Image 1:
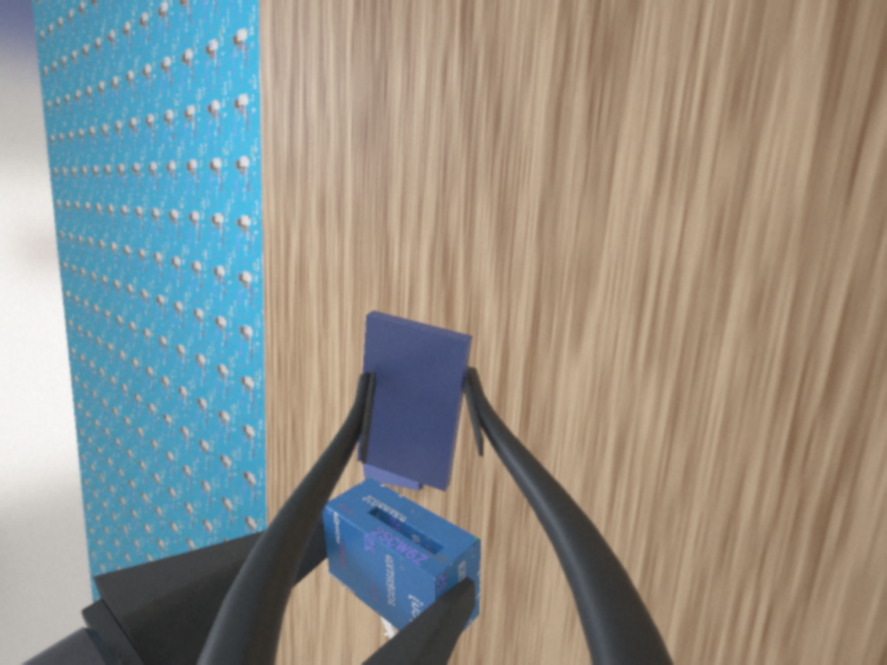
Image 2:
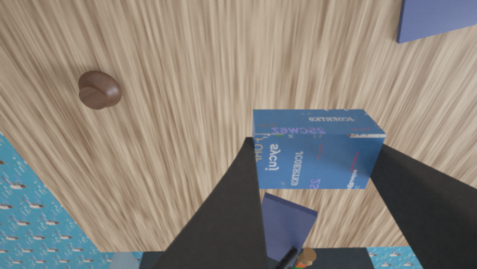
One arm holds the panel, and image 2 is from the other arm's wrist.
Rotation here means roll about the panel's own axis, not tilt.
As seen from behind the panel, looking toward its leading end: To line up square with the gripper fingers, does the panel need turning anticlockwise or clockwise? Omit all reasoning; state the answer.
anticlockwise
